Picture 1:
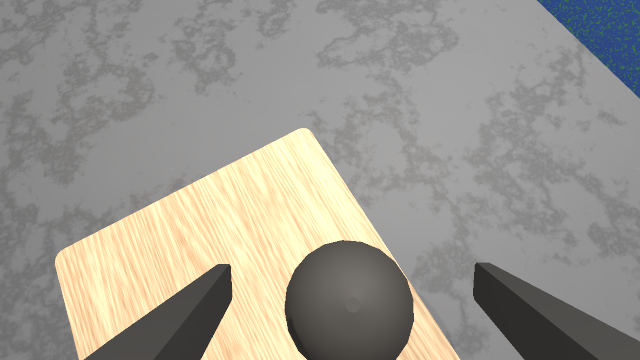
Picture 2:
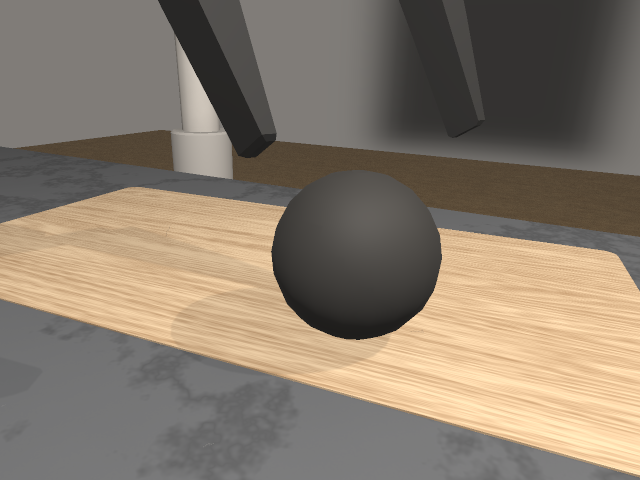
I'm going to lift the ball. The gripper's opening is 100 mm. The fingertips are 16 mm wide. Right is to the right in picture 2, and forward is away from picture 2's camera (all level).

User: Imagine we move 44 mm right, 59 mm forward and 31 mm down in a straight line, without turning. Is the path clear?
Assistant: No
